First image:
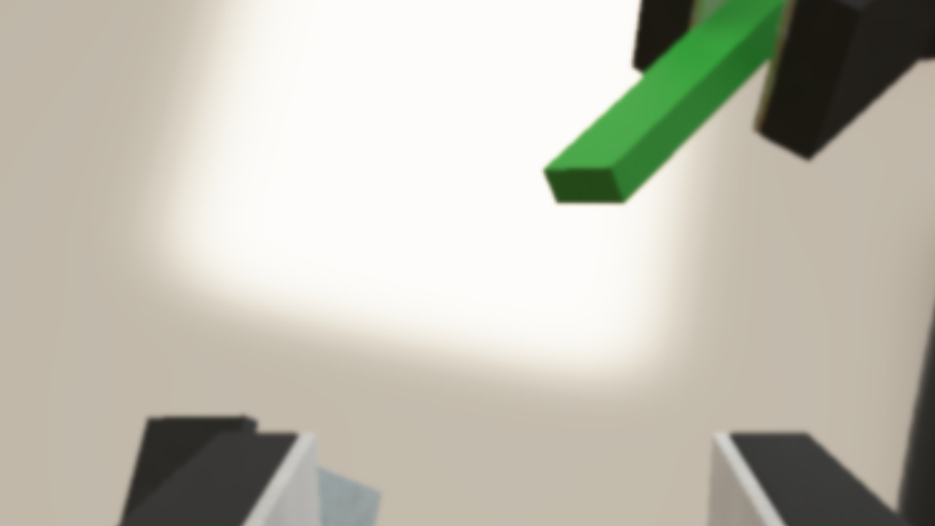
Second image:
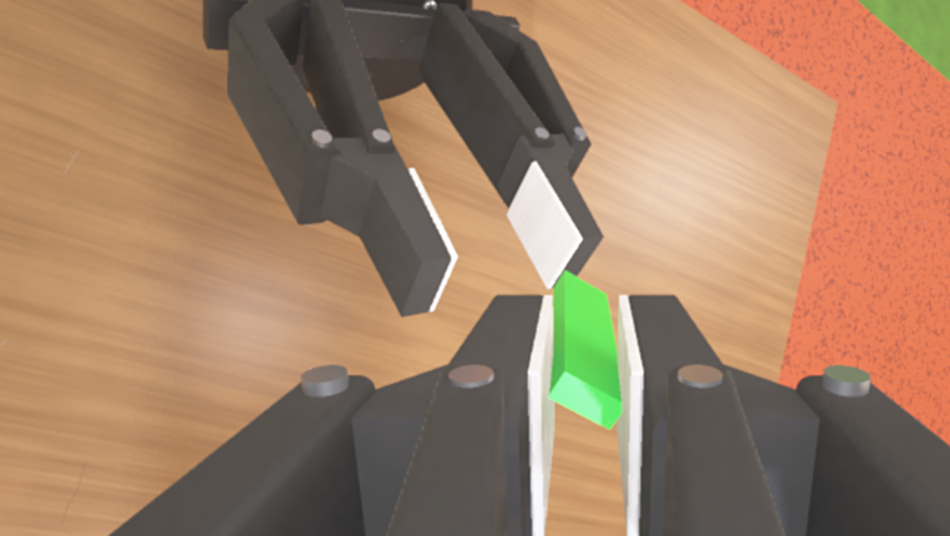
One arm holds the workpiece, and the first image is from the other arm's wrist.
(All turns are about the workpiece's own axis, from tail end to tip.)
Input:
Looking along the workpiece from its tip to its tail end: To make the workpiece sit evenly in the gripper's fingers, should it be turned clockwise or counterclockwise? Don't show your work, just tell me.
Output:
Clockwise
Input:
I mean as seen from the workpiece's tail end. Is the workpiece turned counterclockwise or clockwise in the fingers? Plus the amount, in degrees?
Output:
Clockwise, 32°
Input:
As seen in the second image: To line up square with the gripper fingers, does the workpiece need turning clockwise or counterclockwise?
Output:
Counterclockwise
